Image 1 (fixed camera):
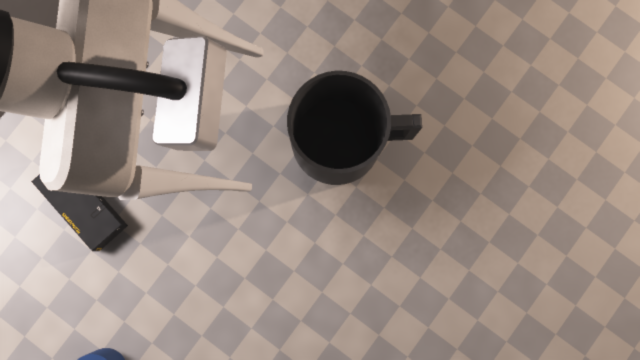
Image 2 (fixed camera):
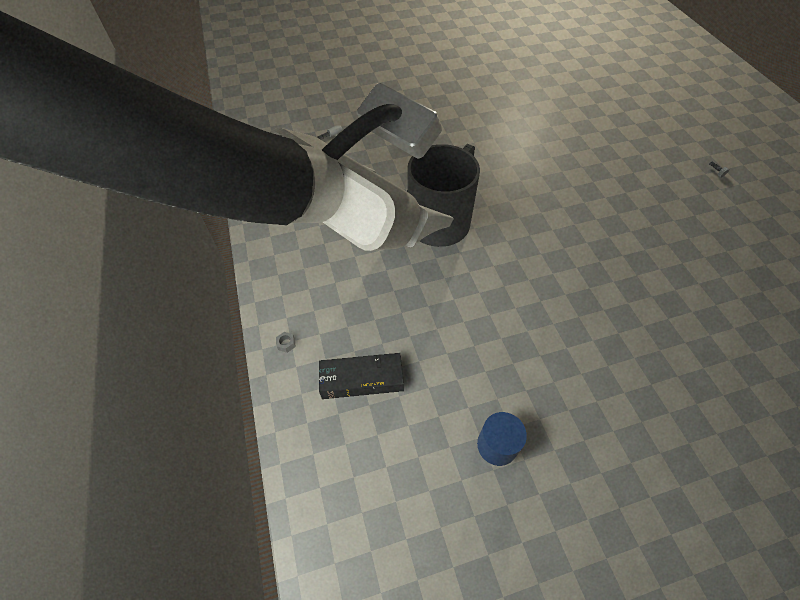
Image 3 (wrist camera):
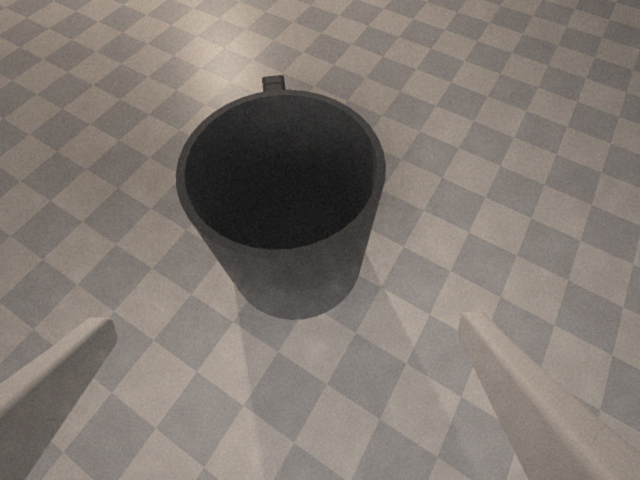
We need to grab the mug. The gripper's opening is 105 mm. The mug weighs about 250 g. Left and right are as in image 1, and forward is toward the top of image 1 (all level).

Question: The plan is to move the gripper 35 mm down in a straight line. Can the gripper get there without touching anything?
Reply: Yes
